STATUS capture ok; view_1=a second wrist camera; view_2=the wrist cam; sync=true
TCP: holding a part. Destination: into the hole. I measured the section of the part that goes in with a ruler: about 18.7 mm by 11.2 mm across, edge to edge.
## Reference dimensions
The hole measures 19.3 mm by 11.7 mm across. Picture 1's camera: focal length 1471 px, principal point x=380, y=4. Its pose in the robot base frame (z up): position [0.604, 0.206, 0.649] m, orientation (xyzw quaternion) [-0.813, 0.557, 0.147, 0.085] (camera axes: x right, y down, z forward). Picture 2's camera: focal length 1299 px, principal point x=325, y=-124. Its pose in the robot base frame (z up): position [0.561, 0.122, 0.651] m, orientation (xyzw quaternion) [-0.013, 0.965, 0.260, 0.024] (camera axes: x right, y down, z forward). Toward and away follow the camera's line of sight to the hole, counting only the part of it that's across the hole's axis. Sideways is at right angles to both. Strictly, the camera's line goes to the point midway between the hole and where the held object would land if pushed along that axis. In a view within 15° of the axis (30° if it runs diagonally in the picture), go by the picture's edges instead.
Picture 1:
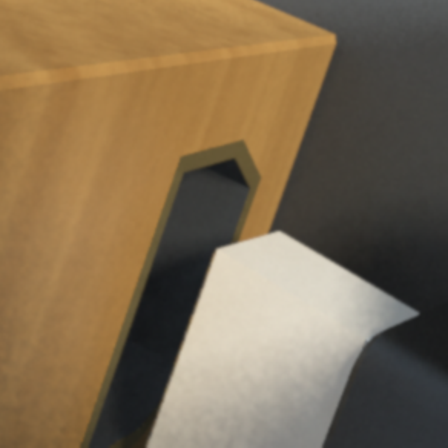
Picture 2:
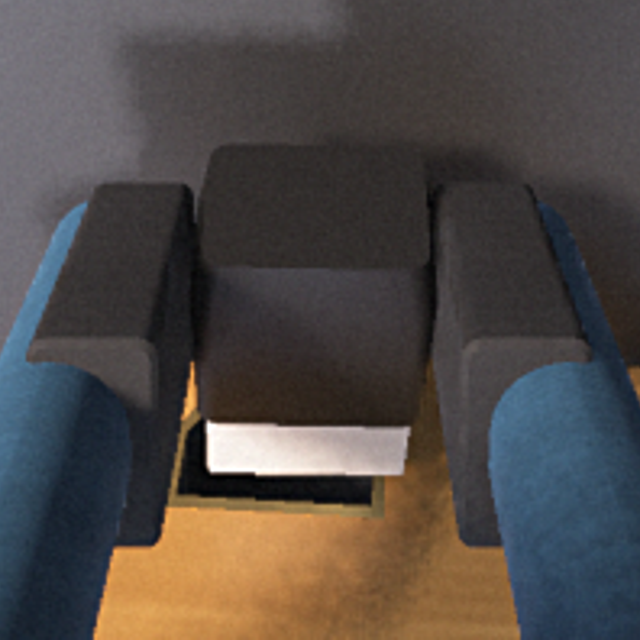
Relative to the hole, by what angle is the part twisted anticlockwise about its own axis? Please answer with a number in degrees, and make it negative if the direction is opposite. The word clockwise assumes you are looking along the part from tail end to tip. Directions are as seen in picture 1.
3
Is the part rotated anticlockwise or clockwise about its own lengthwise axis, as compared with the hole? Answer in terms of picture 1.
anticlockwise
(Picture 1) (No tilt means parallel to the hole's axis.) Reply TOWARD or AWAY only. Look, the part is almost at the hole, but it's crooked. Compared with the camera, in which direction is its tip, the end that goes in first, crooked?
AWAY
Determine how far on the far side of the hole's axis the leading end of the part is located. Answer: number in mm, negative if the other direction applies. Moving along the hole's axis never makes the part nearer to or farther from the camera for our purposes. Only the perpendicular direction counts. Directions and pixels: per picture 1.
1.6
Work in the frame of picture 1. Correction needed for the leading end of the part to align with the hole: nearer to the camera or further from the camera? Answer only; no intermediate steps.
nearer
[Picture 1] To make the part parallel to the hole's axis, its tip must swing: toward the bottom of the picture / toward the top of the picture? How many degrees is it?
5° down
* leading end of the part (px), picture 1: x=219, y=363
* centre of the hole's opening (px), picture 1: x=177, y=298
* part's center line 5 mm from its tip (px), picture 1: x=281, y=404
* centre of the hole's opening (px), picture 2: x=278, y=448
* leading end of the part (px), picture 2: x=306, y=420
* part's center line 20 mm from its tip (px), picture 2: x=312, y=305
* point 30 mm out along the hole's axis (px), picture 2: x=276, y=233
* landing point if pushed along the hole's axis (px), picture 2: x=306, y=445
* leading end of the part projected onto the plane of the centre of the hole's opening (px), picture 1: x=167, y=336
